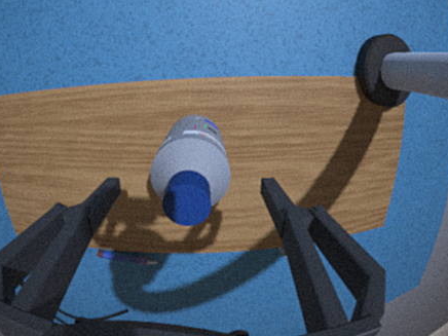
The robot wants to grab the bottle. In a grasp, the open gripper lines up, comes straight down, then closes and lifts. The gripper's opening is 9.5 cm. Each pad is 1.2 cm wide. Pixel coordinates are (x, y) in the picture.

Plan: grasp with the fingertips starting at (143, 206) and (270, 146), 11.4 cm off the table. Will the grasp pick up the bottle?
Yes
